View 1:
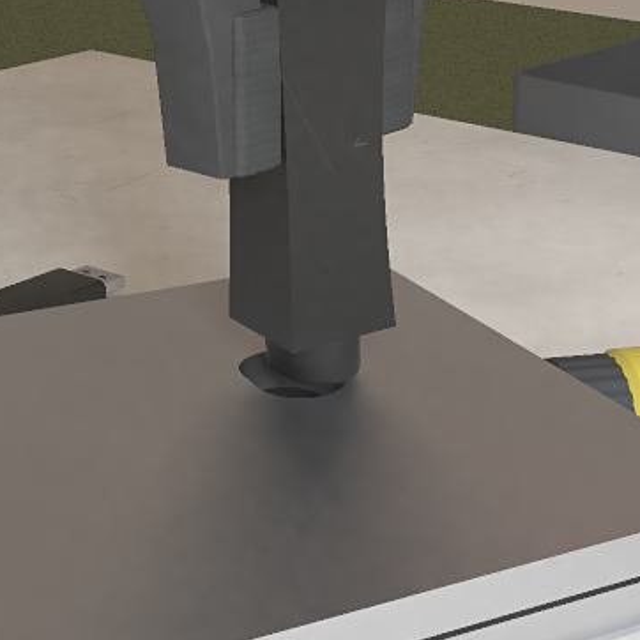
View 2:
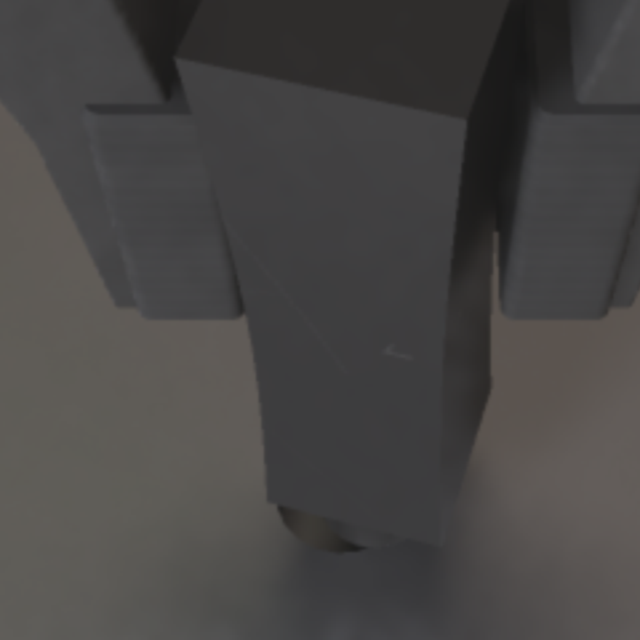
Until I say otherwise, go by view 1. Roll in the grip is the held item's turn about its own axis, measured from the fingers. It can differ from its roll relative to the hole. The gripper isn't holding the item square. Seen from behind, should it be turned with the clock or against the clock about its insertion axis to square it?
It should be turned against the clock.
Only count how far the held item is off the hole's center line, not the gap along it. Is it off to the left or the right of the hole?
right
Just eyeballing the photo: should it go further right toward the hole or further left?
It should go further left.
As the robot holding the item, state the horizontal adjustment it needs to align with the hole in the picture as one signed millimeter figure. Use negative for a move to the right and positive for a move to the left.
+3.3 mm
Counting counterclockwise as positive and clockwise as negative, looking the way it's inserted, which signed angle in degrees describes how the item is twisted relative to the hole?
4.4°
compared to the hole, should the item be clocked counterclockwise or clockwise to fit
clockwise
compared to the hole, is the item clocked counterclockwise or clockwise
counterclockwise
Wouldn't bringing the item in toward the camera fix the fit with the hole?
Yes
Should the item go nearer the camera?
Yes
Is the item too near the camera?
No
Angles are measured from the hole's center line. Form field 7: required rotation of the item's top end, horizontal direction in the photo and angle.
Right, 2.5°
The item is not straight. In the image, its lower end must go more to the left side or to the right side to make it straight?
left
